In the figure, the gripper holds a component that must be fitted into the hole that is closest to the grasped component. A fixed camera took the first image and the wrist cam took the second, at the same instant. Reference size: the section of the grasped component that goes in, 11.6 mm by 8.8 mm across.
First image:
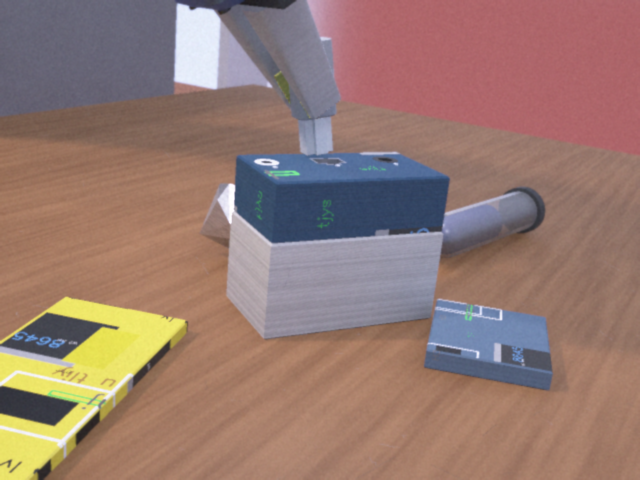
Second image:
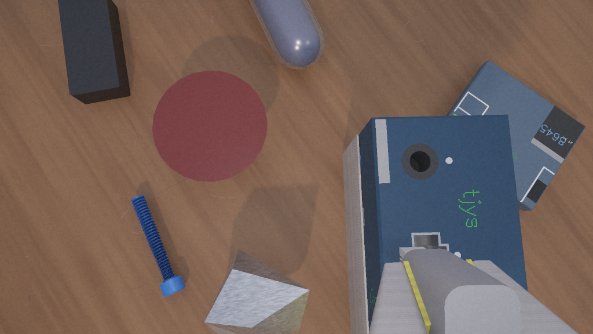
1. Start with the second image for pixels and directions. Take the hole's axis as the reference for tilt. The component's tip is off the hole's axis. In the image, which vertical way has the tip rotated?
Up
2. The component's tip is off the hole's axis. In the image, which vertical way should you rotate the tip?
Down
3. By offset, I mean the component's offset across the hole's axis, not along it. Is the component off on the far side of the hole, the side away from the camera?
No
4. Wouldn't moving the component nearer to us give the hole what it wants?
No
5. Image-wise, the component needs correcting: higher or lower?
Higher
